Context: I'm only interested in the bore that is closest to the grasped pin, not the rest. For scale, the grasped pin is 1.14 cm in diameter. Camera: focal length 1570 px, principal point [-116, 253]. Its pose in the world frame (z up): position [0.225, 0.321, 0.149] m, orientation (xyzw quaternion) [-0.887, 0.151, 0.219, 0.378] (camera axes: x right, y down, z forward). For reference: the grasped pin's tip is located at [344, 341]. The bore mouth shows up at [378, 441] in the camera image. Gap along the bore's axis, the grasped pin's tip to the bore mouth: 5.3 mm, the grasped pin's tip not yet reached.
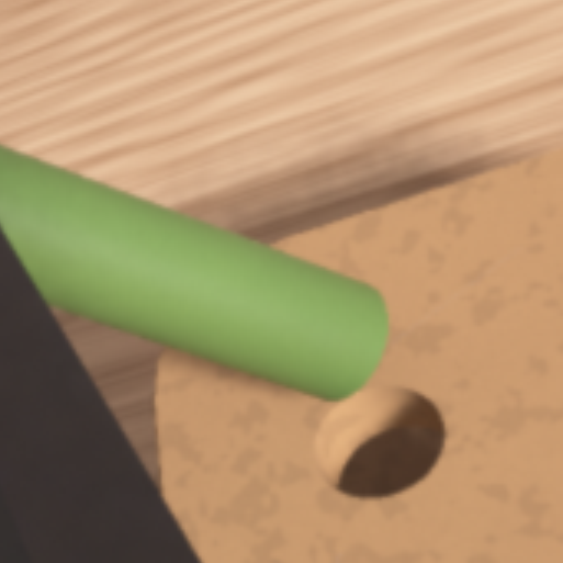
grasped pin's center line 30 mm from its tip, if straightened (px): [222, 125]
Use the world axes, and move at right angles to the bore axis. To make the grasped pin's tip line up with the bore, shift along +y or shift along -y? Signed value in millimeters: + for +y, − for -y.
-8
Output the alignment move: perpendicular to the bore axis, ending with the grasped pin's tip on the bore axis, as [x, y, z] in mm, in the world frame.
[-1.2, -7.7, 0.0]
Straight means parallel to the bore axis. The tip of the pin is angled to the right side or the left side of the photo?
It is angled to the right side.
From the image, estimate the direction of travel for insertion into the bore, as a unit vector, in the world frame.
[0.00, 0.00, -1.00]
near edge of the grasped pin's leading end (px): [365, 383]
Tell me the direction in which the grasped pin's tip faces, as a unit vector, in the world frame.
[0.54, -0.04, -0.84]
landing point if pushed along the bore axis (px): [362, 373]
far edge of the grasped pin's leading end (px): [324, 302]
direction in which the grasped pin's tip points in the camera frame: [0.89, 0.30, 0.34]
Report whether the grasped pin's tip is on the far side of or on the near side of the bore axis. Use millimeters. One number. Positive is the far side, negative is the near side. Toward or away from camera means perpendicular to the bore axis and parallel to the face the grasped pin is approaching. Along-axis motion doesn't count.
8
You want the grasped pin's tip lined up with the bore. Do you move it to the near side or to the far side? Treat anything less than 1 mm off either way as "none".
near side
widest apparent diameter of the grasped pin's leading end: 125 px
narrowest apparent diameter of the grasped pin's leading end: 77 px
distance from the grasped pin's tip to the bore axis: 8 mm
